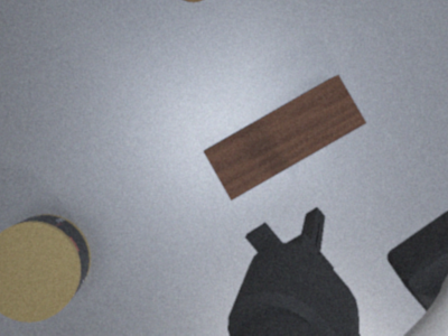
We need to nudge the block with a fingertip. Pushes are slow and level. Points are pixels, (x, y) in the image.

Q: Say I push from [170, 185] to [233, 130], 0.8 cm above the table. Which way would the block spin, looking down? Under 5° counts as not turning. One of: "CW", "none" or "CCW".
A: CW
